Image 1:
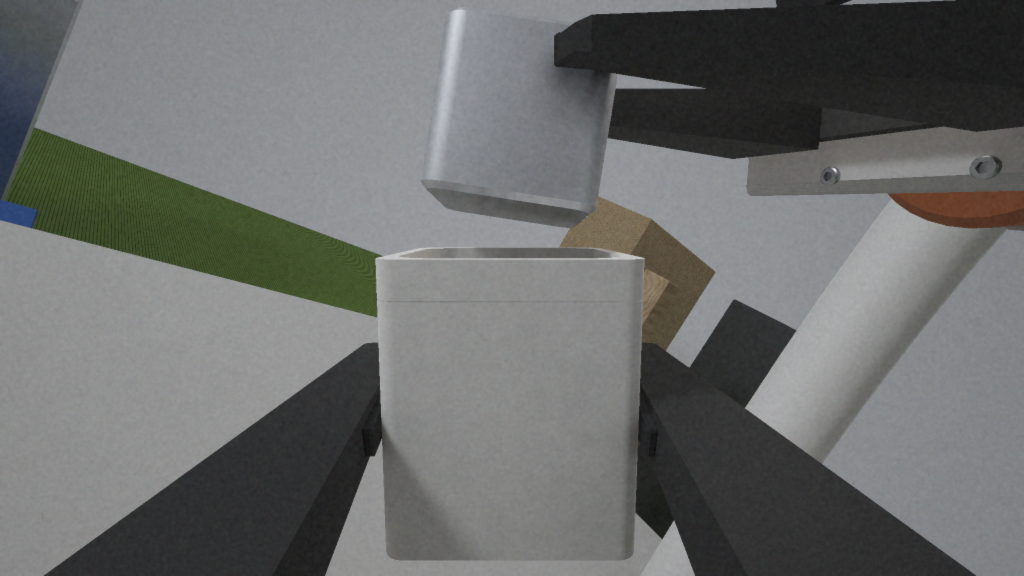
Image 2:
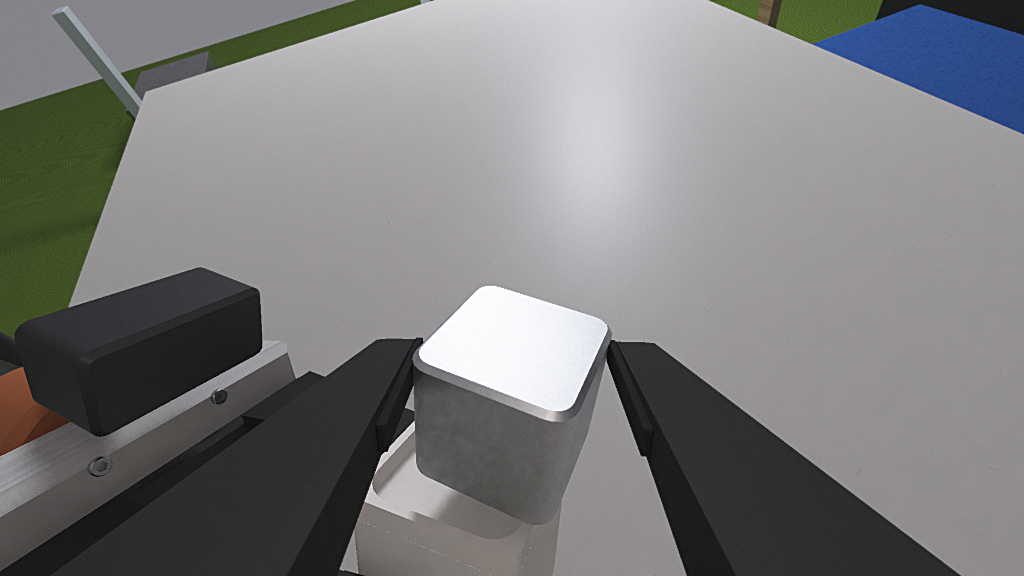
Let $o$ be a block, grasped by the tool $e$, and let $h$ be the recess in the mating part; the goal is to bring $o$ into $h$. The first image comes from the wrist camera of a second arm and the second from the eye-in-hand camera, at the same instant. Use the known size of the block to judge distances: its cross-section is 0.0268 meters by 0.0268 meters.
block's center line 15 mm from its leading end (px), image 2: (513,388)
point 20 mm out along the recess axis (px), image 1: (510,119)
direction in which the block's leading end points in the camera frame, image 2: [-0.08, 0.84, 0.54]

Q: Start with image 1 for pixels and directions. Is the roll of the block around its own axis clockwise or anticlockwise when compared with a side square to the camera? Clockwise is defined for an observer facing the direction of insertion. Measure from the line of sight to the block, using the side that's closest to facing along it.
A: clockwise
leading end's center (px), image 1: (508,210)
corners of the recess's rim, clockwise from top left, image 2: (440,402), (561,438), (510,548), (359,490)
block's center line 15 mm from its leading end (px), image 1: (522,122)

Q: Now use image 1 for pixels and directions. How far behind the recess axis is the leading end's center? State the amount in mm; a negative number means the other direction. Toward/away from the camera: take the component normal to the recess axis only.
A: 8

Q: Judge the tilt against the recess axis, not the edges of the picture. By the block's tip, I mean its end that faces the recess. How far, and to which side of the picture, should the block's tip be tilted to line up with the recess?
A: 9° to the right
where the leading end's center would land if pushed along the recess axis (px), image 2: (504,473)
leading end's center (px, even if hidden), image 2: (506,445)
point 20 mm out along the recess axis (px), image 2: (470,377)

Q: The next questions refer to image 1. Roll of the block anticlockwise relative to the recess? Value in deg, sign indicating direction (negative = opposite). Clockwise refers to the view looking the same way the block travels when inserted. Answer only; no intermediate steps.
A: -1

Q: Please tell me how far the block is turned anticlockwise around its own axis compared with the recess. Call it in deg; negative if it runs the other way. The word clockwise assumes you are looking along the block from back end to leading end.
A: -1
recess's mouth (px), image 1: (510,252)
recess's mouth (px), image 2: (468,462)

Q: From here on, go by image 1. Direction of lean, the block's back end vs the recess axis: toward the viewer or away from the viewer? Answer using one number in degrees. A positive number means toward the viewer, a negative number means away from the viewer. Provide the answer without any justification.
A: -6

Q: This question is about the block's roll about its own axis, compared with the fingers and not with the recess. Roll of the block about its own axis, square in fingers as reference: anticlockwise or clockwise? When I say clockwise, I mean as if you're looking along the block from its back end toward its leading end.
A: clockwise
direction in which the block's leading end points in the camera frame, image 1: [-0.15, 0.99, 0.03]
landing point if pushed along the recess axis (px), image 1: (508,249)

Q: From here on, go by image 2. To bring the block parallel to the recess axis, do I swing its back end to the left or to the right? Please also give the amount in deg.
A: 2° left

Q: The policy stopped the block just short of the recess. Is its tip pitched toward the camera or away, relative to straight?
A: Its tip is pitched away from the camera.
